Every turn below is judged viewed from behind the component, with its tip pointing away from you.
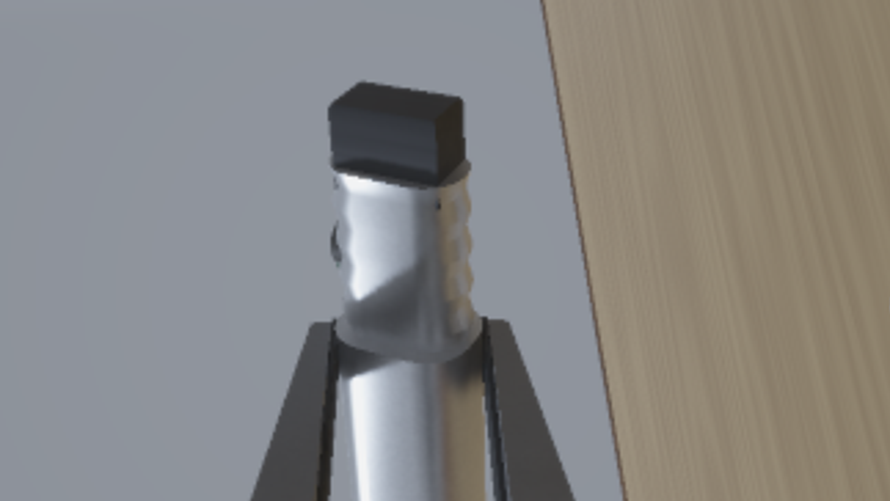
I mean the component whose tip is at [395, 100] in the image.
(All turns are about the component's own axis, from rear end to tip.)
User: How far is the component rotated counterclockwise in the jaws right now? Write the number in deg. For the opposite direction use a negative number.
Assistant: 27.7
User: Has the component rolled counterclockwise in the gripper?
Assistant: Yes
